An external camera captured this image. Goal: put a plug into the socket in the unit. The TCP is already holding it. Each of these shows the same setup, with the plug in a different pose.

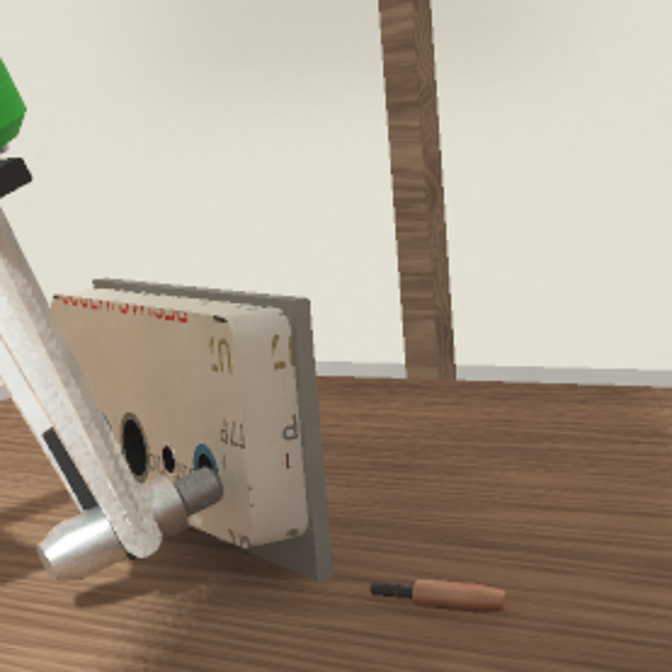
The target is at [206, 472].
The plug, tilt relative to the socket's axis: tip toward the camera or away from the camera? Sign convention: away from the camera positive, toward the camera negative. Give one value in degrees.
-6.6
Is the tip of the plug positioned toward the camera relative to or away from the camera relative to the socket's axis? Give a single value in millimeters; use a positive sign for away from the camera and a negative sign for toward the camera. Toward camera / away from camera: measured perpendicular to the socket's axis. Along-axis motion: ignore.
-9.9
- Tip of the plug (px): [217, 481]
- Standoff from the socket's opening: 1.7 mm

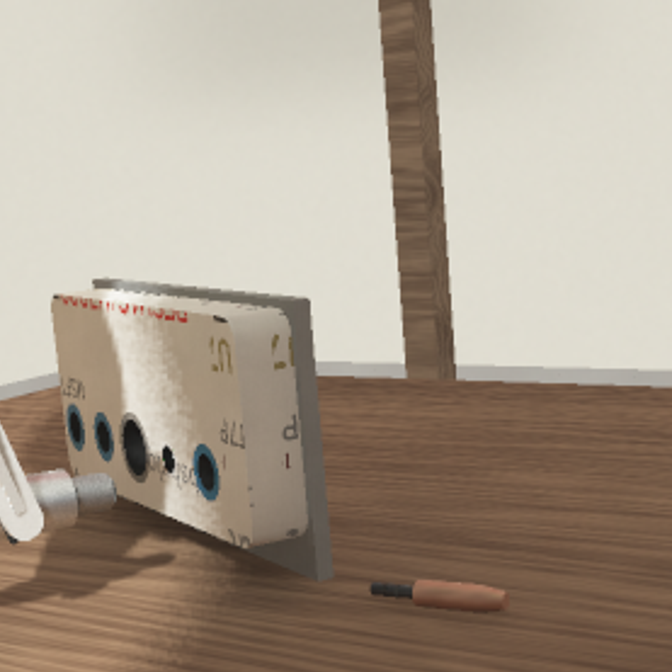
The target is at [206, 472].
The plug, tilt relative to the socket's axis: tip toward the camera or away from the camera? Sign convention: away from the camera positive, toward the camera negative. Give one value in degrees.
3.4
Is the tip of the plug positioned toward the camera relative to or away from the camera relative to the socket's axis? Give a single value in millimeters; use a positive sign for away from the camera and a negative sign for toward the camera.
4.4
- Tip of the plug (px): [111, 490]
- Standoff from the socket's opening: 28.2 mm

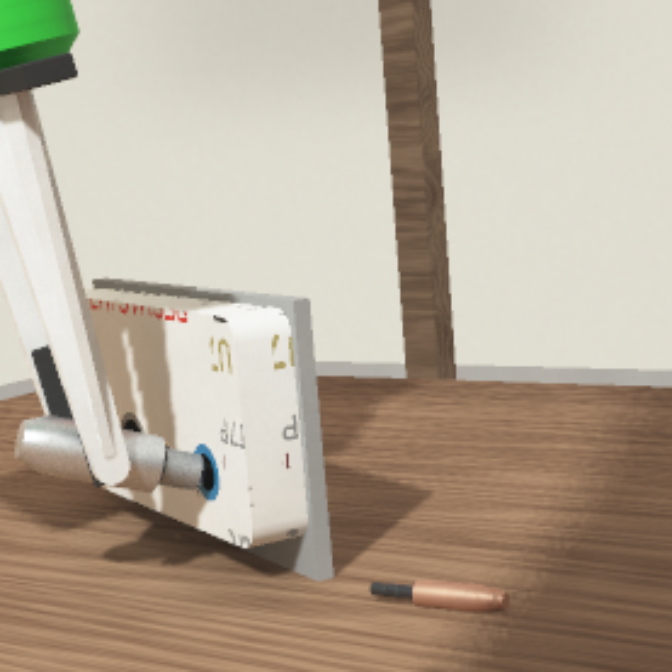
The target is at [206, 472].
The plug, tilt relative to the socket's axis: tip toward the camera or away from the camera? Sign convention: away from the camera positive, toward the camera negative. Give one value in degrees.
-5.0
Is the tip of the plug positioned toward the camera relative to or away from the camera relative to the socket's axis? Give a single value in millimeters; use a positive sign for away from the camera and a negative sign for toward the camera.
0.2
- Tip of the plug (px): [201, 473]
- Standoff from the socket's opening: 1.5 mm

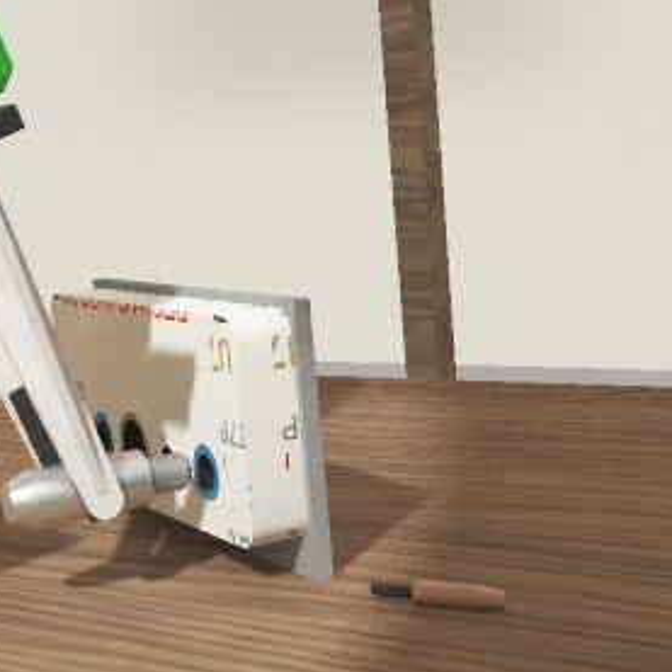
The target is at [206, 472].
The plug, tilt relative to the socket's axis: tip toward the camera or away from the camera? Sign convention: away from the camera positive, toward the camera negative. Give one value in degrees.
-0.5
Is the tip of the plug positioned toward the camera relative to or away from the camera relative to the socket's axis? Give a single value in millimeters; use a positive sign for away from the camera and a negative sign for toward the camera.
-0.4
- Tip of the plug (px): [186, 469]
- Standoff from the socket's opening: 6.2 mm

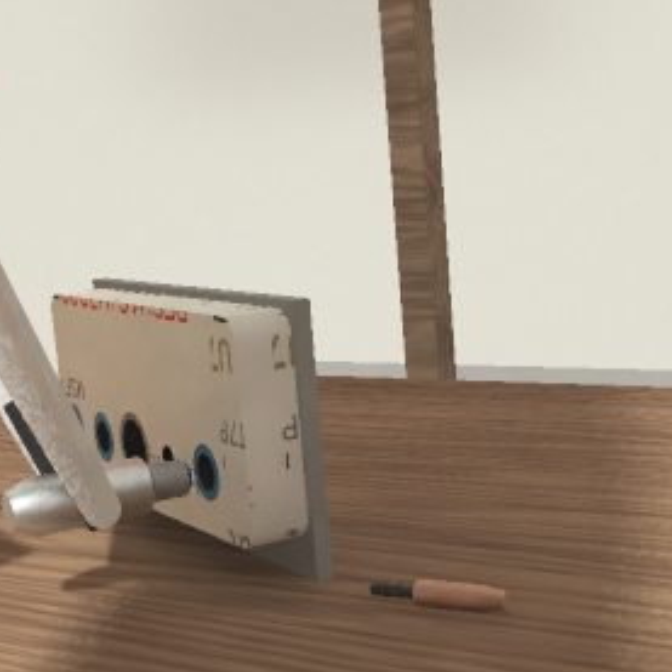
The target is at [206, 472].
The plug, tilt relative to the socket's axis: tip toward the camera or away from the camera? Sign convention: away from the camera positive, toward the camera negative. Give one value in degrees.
0.0
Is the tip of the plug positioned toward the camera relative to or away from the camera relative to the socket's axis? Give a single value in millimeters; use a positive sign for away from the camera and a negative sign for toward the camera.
0.0
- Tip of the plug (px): [186, 476]
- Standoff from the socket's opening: 6.3 mm
